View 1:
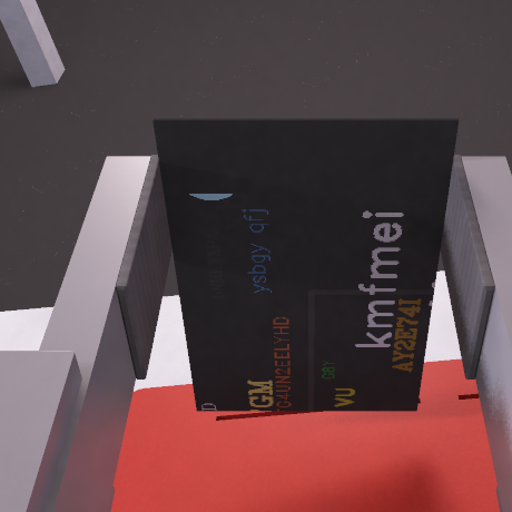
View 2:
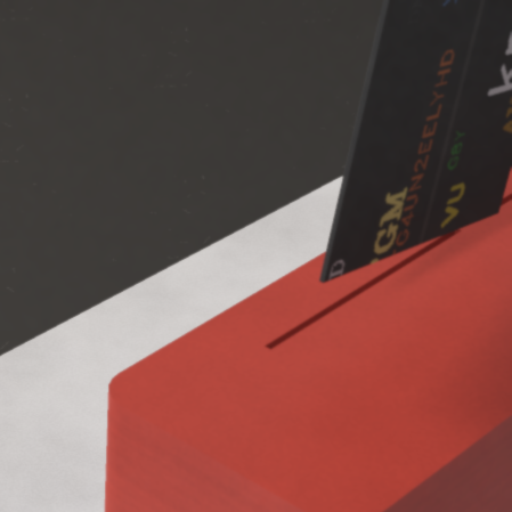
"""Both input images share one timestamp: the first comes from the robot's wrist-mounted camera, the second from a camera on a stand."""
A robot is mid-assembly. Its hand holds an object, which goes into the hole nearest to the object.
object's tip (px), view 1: [306, 410]
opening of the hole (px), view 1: [316, 409]
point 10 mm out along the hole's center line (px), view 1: [309, 386]
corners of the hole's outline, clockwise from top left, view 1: [219, 416], [416, 398], [416, 403], [219, 420]
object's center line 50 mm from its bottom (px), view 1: [306, 264]
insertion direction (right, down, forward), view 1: [0.18, 0.78, 0.60]
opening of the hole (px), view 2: [368, 285]
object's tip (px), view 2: [414, 245]
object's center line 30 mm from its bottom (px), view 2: [458, 72]
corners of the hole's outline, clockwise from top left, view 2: [267, 343], [452, 229], [458, 232], [274, 347]
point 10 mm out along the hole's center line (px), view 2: [374, 235]
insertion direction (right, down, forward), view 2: [0.02, 0.83, 0.56]
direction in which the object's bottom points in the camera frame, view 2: [-0.11, 0.88, 0.46]
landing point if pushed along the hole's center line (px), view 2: [405, 303]
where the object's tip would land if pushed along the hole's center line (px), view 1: [314, 436]
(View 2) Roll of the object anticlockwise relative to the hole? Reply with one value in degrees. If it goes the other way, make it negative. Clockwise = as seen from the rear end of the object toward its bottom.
1
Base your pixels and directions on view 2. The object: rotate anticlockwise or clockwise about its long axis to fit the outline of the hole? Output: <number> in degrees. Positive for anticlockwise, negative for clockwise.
-1
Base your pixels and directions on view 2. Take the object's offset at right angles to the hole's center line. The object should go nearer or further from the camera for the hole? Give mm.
Further, 4.4 mm.
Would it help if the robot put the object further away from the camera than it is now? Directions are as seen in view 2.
Yes
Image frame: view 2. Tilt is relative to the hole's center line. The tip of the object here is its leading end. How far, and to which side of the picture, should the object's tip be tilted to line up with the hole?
5° to the right
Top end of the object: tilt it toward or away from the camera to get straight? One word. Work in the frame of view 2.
toward
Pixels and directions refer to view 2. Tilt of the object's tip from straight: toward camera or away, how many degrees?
Toward, 9°
